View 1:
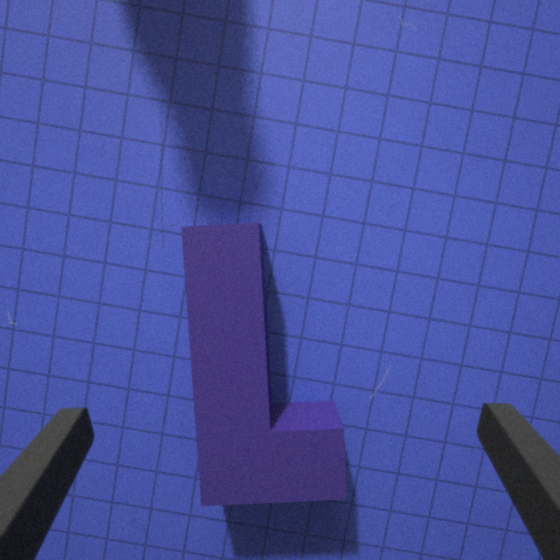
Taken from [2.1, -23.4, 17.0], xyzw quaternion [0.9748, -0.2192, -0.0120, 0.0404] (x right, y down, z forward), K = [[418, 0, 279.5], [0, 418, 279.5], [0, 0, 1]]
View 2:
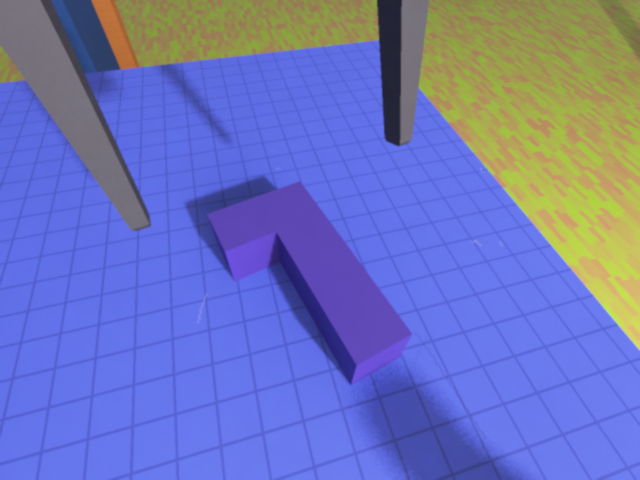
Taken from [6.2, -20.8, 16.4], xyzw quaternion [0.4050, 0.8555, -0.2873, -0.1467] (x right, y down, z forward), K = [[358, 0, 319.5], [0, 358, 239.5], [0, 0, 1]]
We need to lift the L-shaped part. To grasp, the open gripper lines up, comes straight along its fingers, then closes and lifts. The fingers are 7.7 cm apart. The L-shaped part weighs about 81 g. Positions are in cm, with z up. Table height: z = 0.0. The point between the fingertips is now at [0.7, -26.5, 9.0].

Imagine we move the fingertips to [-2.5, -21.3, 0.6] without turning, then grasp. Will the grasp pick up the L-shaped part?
No
